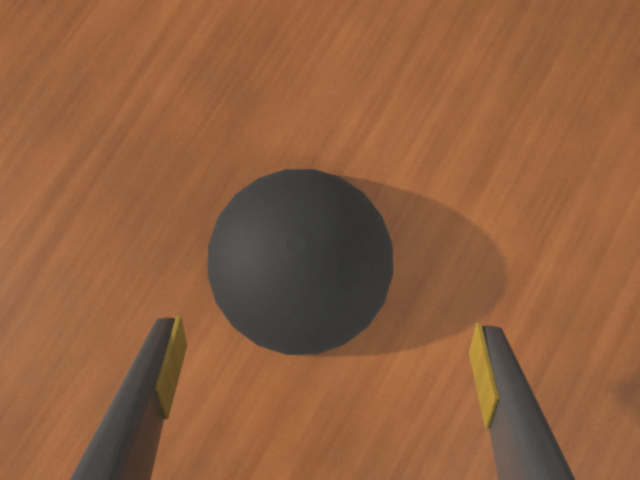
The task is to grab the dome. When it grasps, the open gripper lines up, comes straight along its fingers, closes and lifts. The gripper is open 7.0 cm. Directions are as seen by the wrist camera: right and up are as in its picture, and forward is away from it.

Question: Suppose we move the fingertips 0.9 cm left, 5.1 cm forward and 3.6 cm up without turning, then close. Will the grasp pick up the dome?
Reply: No.
